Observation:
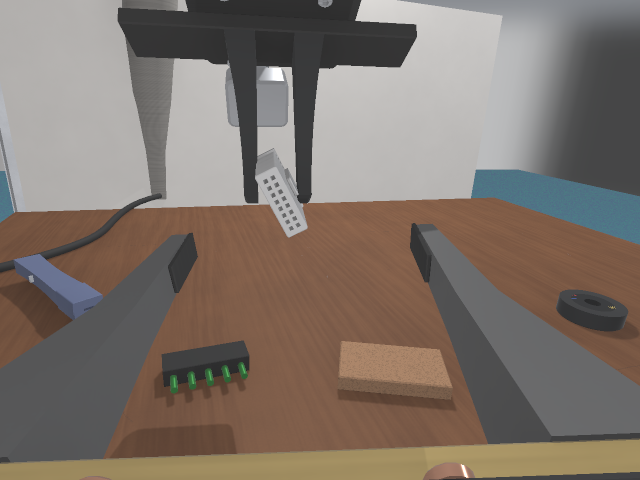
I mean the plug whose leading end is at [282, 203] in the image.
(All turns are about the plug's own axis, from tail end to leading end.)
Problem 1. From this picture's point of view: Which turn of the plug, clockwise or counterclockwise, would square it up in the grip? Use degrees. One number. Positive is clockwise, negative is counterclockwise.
27

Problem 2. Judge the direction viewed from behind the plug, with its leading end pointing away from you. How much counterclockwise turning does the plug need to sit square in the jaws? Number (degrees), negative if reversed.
27

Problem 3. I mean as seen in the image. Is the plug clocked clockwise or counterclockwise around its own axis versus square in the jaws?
counterclockwise

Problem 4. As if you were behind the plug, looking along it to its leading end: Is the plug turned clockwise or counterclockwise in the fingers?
clockwise
